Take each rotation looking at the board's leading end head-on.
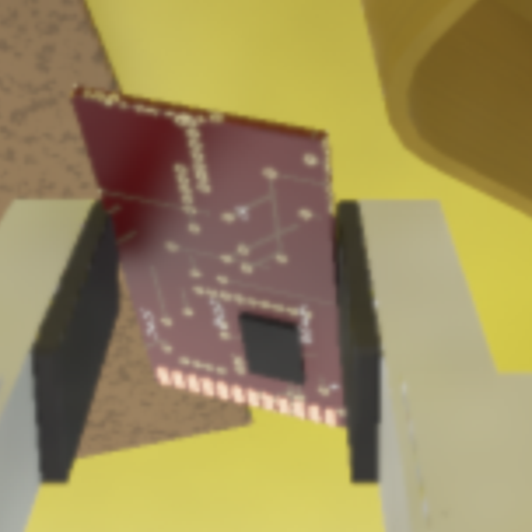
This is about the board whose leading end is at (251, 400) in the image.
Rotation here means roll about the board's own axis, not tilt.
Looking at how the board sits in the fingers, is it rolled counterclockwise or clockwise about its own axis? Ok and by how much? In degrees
17.6° counterclockwise
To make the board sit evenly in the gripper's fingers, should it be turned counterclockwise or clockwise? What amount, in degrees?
17.6° clockwise
